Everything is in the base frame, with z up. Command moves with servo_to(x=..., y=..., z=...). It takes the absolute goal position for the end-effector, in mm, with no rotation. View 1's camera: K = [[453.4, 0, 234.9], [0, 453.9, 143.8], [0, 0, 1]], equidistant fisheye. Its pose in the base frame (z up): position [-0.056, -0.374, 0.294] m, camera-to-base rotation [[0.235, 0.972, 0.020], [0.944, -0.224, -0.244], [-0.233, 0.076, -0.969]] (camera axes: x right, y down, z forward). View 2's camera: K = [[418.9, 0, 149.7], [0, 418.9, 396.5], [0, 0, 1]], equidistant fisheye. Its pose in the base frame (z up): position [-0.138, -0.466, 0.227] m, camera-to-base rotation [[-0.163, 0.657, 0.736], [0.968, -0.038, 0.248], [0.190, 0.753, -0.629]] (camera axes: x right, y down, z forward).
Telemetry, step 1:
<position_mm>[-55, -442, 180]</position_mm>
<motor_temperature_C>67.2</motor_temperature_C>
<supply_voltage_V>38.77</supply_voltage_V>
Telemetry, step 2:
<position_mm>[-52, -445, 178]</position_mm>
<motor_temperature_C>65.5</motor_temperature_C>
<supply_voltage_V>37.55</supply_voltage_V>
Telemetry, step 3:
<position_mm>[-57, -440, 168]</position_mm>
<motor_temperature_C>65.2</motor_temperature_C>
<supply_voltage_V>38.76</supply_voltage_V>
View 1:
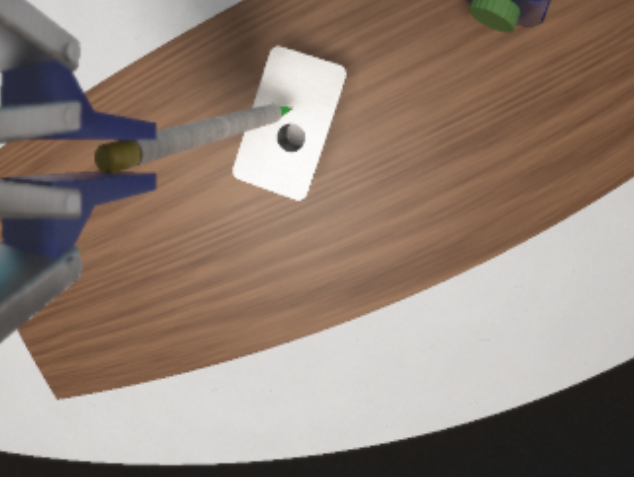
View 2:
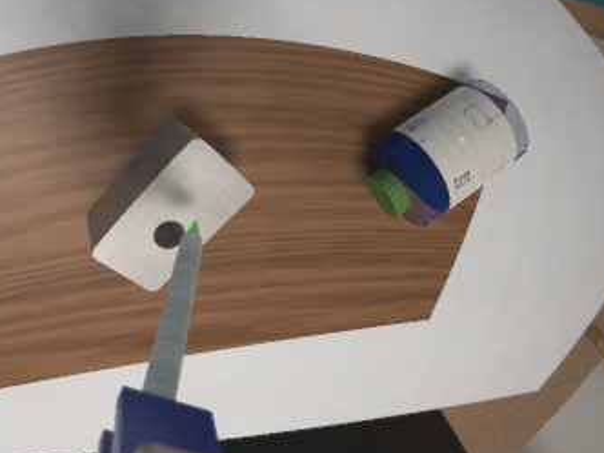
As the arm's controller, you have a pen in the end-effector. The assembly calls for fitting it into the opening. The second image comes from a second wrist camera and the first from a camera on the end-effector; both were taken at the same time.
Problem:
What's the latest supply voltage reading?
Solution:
38.76 V

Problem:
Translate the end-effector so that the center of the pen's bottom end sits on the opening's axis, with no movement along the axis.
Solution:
servo_to(x=-42, y=-446, z=168)
